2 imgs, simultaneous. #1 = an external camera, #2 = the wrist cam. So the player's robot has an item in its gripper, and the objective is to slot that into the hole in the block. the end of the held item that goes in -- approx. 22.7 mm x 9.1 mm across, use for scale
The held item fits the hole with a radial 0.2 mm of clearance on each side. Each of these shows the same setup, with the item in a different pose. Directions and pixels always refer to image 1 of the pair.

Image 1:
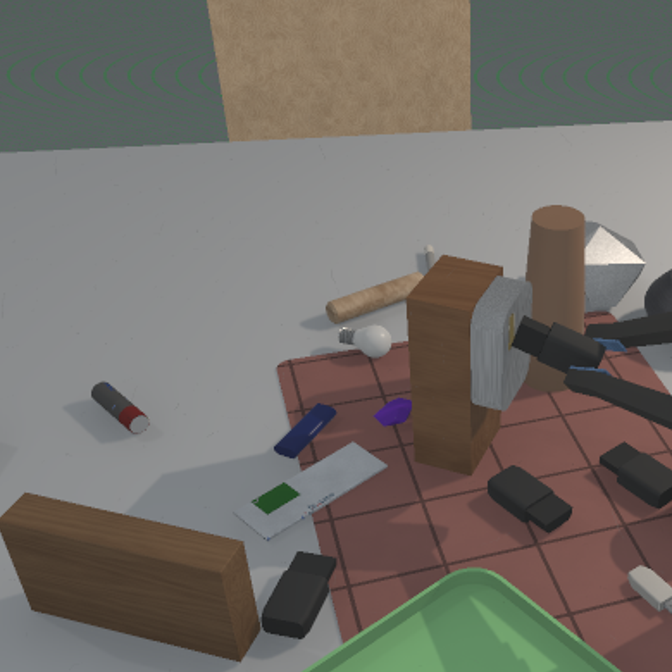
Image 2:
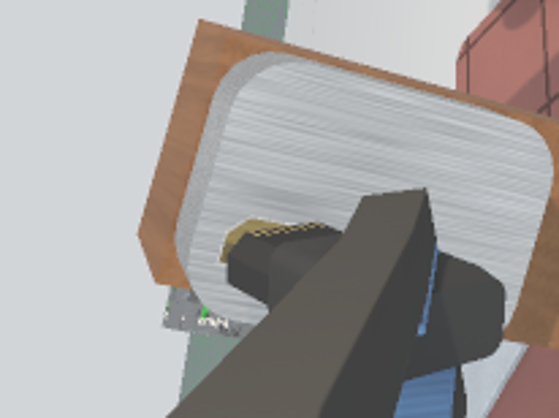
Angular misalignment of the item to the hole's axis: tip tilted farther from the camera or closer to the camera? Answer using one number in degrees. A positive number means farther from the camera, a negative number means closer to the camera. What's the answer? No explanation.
-14

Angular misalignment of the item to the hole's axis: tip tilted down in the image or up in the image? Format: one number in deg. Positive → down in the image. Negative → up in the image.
-12
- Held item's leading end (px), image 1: (518, 329)
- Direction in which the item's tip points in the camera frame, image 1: [-0.91, -0.41, -0.03]
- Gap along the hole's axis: 0.0037 m

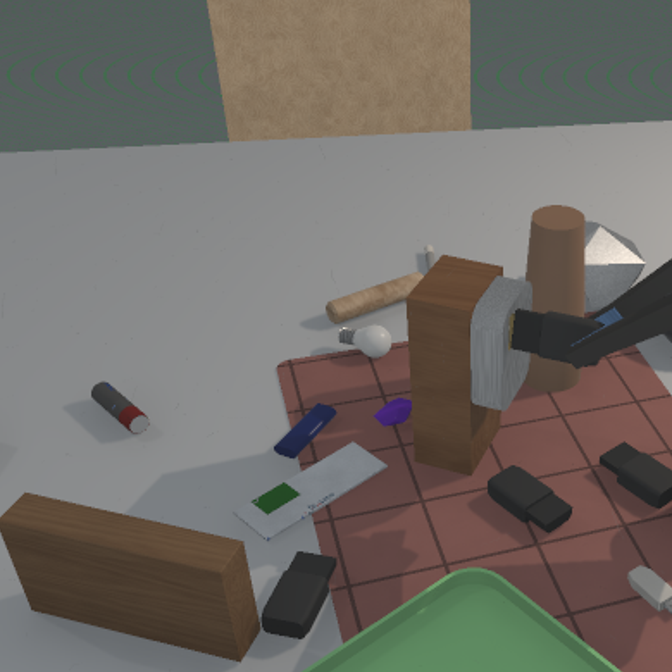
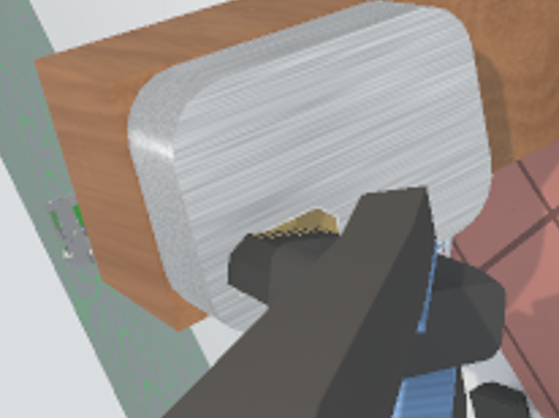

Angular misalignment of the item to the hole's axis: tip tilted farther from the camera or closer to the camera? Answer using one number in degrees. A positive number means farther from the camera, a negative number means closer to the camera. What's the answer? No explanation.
-1

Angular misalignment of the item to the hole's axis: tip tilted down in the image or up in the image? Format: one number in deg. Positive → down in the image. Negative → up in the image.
1
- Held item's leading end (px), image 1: (515, 327)
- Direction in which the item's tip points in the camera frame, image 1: [-0.95, -0.21, 0.22]
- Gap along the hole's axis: 0.0020 m

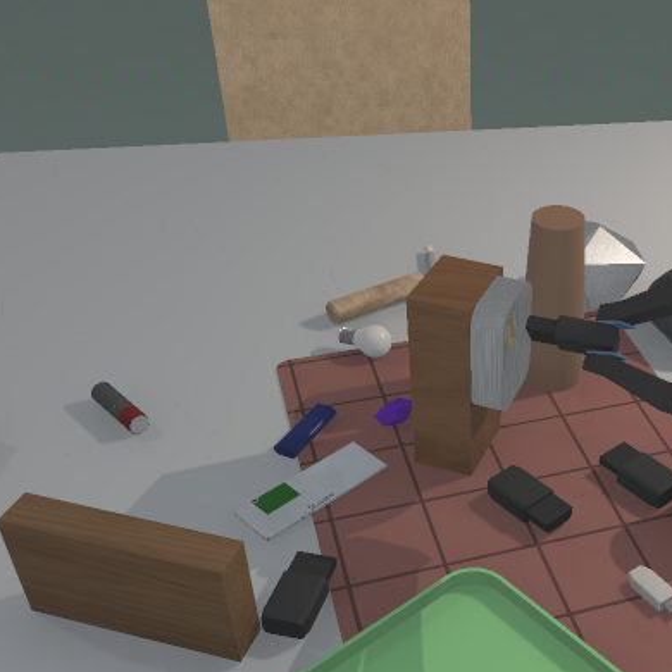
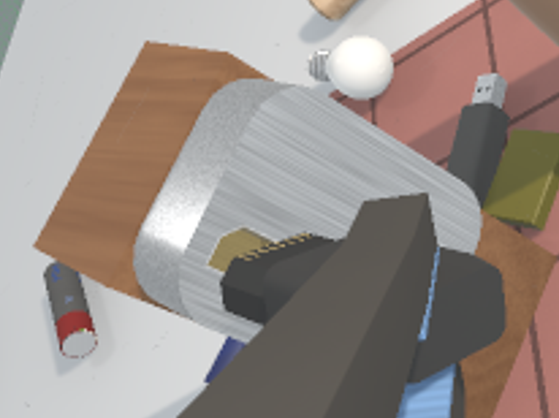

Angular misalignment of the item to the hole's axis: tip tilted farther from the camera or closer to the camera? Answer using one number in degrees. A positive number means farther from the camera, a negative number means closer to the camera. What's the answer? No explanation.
-2

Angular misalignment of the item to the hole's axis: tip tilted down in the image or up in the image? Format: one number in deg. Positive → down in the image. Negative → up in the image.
2
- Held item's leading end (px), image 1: (530, 326)
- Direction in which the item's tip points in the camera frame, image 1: [-0.96, -0.20, 0.19]
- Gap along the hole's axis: 0.0112 m

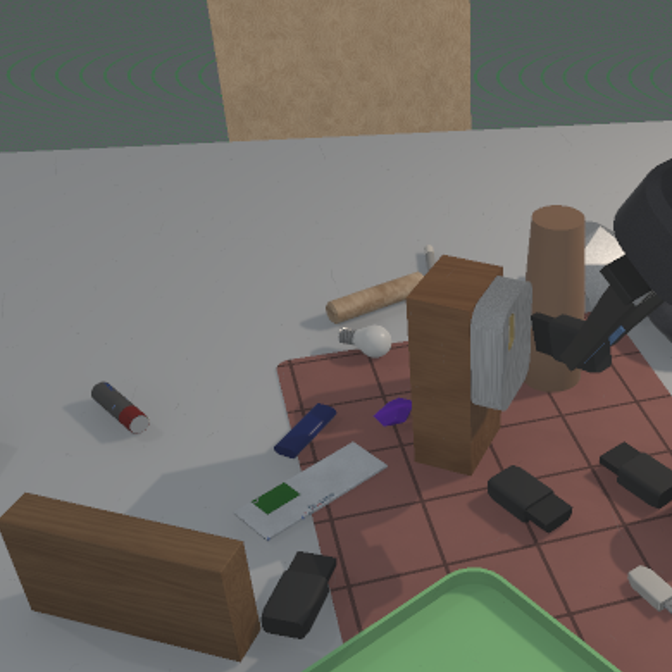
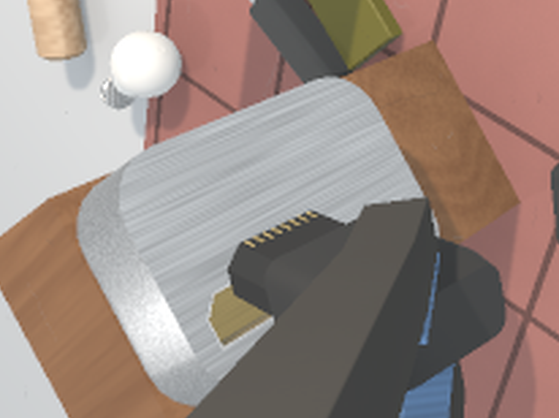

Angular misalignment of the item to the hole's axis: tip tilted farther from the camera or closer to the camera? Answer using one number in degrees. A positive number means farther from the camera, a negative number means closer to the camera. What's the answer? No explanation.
29

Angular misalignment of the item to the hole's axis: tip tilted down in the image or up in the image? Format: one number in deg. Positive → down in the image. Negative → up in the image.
-5
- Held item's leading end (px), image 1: (538, 330)
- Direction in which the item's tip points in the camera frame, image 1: [-0.69, -0.29, 0.67]
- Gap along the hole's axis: 0.0141 m
